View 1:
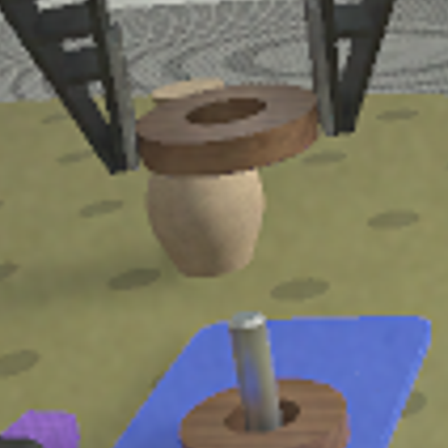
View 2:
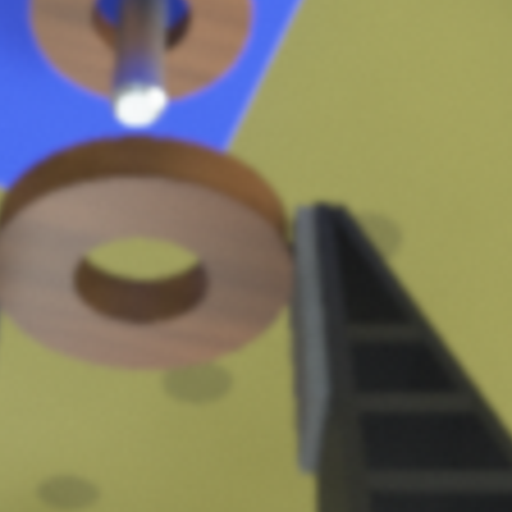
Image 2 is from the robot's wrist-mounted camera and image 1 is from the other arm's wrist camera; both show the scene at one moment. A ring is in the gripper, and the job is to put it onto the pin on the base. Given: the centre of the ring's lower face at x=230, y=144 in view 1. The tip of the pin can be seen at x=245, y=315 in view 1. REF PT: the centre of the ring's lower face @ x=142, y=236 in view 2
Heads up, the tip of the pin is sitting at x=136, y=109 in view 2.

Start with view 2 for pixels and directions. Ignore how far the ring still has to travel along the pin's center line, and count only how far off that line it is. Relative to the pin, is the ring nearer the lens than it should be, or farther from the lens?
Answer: Nearer
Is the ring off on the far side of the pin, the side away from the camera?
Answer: No
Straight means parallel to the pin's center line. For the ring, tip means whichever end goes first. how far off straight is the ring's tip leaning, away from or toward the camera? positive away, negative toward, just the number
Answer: -3°
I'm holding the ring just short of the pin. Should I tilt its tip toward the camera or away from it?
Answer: Away from the camera.
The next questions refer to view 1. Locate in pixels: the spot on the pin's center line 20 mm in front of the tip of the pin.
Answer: x=231, y=221
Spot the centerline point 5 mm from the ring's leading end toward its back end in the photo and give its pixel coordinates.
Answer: x=227, y=120
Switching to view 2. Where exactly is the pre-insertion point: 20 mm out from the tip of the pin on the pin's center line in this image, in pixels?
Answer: x=131, y=206
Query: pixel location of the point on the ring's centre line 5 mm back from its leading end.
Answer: x=141, y=269
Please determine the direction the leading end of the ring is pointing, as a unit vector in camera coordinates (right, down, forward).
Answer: [0.02, -0.74, 0.67]
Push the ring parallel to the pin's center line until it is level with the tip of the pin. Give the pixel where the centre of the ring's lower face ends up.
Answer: x=149, y=65
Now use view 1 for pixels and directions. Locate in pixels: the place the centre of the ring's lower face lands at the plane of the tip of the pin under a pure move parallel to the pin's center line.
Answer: x=253, y=300
